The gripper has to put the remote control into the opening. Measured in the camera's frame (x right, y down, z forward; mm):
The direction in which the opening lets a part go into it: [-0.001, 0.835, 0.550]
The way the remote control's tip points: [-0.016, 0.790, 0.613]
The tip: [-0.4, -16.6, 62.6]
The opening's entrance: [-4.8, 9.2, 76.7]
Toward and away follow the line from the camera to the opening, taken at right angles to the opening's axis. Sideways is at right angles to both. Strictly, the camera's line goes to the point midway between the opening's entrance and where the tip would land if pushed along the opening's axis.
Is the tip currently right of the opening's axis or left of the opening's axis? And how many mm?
4.5 mm right

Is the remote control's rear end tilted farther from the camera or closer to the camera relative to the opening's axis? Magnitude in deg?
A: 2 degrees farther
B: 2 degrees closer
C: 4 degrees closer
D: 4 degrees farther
C

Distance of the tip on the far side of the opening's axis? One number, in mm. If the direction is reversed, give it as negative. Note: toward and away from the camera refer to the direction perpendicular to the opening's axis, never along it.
2.2

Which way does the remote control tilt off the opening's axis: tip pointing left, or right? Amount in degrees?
1 degree left
